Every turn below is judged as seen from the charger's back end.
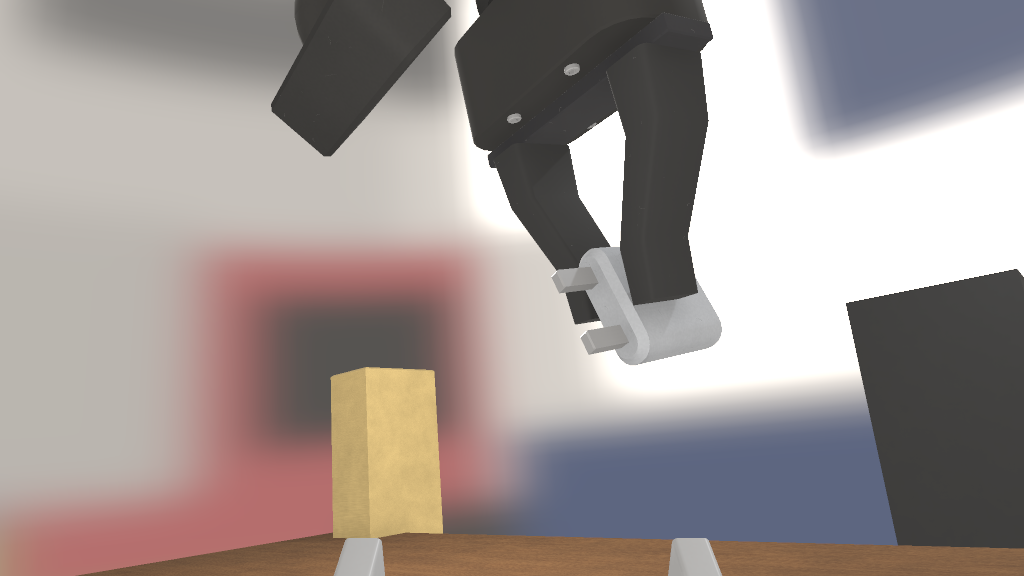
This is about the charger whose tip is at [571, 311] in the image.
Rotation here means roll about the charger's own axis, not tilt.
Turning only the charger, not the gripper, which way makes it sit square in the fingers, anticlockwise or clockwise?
Anticlockwise
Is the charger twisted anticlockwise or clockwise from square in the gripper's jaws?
Clockwise
